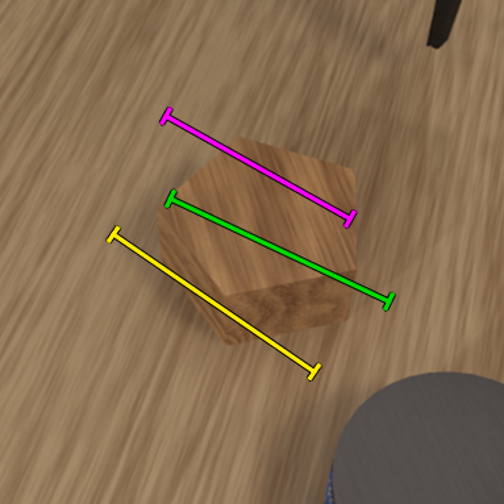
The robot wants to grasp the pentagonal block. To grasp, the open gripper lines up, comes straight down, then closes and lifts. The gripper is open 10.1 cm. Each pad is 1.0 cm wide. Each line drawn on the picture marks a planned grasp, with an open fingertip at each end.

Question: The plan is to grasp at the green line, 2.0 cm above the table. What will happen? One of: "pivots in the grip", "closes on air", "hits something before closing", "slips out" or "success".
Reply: success
